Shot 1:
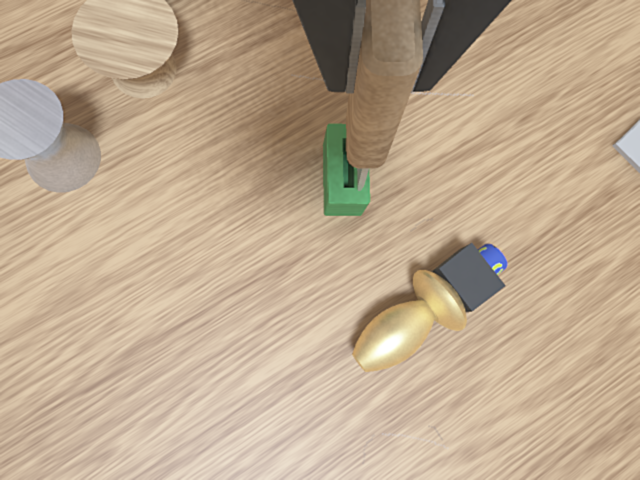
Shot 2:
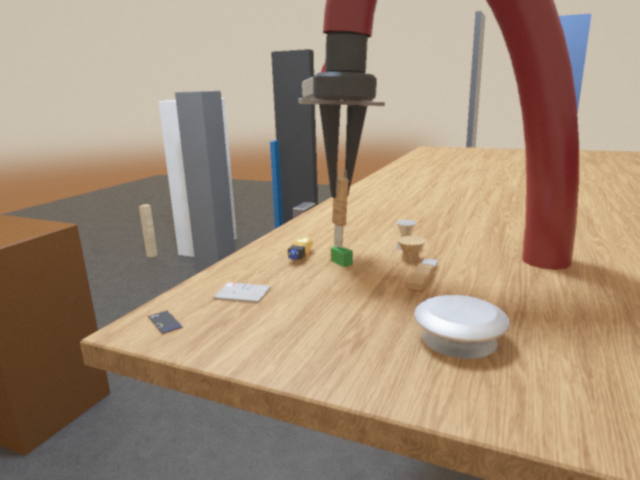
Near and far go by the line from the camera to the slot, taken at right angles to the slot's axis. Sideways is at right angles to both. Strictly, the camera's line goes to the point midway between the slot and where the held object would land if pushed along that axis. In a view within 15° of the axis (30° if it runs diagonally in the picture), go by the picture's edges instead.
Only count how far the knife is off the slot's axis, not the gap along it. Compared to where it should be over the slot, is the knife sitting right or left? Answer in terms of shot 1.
right

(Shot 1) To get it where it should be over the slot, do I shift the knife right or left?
left

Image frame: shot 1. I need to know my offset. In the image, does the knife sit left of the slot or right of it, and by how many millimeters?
Right of it, 4.5 mm

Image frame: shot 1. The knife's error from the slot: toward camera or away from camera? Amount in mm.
Toward camera, 2.0 mm.

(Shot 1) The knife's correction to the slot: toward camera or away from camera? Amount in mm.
Away from camera, 2.0 mm.

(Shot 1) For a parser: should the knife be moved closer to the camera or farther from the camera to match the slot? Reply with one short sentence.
It should be moved farther from the camera.

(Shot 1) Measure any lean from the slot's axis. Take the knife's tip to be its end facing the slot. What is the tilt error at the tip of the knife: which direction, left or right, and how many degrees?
Right, 4°

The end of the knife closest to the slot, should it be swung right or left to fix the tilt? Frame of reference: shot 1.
It should be swung left.
